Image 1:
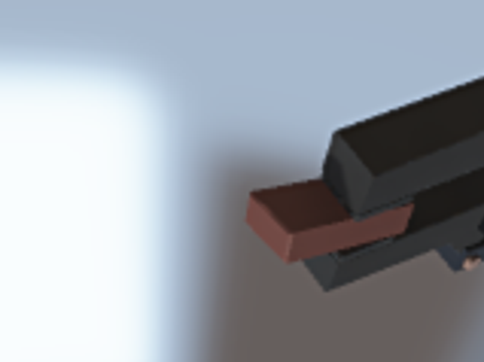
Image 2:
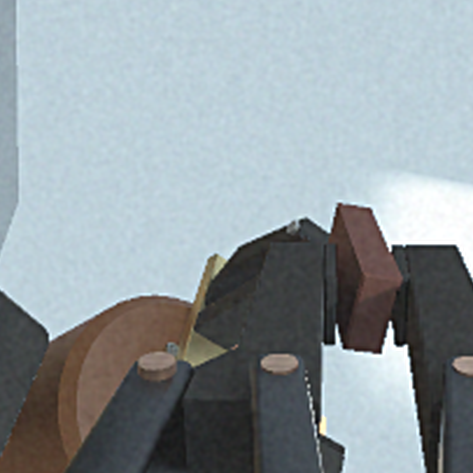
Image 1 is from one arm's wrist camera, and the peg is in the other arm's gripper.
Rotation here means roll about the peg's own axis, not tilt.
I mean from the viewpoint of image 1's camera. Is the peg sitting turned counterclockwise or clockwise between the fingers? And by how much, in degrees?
counterclockwise, 12°

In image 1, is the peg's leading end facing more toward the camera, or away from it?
toward

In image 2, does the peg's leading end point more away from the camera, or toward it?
away
